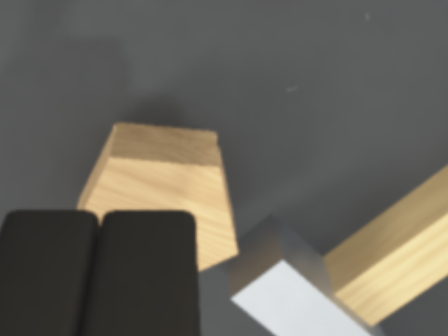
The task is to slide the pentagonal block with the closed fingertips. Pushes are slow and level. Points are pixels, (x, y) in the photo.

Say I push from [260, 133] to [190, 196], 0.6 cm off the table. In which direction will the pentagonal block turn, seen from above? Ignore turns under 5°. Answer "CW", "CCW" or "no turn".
CW
